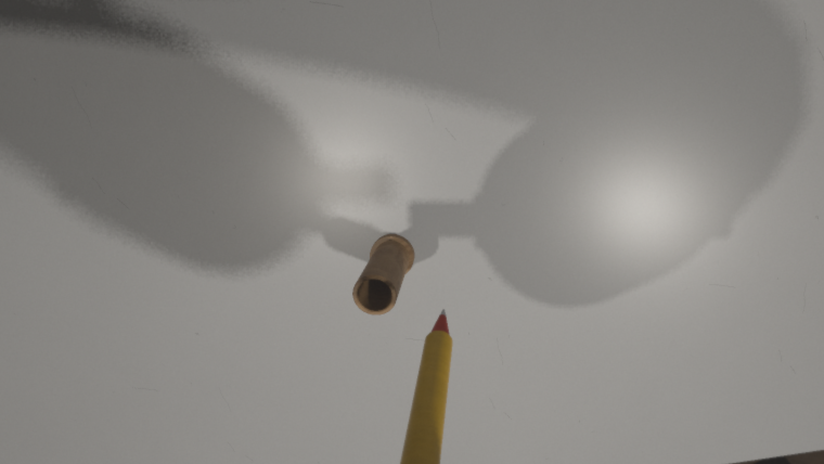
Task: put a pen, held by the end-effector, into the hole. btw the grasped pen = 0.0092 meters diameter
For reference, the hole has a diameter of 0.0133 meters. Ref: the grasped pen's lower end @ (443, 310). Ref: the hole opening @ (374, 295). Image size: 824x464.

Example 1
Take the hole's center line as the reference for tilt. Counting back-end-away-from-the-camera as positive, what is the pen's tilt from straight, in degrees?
7 degrees
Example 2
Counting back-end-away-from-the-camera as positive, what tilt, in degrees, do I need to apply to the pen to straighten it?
-7 degrees
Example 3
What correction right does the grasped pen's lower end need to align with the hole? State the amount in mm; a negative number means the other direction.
-26.3
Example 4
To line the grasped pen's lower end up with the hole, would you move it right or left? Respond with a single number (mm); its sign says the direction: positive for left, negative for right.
+26.3
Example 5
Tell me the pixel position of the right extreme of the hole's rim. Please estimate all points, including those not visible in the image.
(391, 300)
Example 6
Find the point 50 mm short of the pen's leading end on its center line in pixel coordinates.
(428, 411)
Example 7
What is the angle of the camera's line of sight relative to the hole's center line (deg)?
27°
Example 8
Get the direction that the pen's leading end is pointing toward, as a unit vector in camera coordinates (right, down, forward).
[0.05, -0.46, 0.89]
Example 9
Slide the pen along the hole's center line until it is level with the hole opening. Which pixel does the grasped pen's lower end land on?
(444, 303)
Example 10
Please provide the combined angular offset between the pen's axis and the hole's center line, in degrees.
7°
